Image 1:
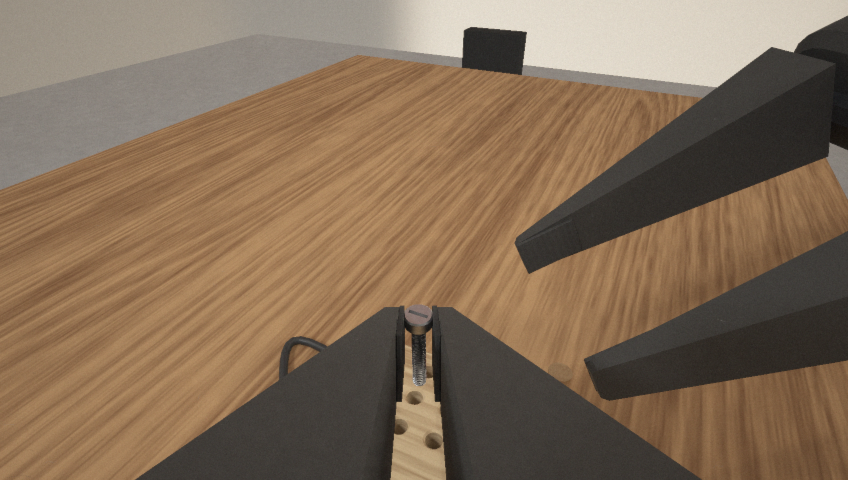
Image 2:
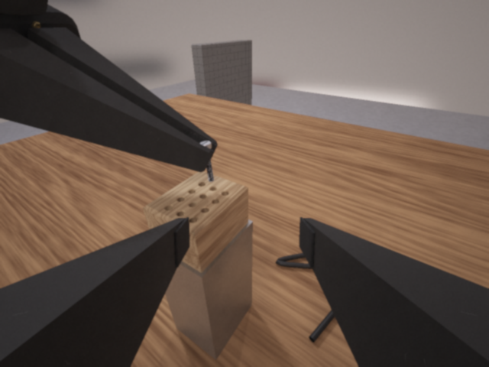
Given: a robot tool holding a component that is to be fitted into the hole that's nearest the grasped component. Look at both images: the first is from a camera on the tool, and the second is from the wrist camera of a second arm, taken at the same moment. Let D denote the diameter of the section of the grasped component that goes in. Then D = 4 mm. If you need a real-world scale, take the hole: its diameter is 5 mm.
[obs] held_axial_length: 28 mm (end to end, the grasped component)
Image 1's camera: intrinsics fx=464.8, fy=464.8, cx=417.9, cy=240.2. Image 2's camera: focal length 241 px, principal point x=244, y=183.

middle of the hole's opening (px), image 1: x=414, y=396
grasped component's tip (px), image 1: x=419, y=381
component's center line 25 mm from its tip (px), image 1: x=418, y=322
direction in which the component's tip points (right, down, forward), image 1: [0.01, 0.79, 0.61]
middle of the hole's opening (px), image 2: x=213, y=188
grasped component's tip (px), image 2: x=211, y=180
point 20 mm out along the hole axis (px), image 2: x=210, y=163
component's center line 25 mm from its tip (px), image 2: x=205, y=147
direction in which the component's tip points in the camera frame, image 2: [0.07, 0.84, 0.53]
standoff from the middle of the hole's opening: 7 mm
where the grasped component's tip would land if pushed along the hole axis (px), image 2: x=212, y=189
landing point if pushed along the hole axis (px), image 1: x=419, y=397
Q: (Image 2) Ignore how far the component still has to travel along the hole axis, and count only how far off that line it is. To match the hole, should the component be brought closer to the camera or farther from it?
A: Farther
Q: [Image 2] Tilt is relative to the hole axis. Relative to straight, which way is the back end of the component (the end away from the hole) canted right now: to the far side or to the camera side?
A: Far side
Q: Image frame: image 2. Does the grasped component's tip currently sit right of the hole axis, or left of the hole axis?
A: left
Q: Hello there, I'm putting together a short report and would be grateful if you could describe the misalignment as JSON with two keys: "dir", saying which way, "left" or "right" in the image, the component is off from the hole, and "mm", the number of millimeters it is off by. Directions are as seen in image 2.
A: {"dir": "left", "mm": 1}
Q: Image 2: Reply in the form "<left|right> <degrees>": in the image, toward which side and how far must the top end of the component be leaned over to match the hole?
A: right 3
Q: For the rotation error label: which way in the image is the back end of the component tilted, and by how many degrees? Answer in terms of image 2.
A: Left, 3°
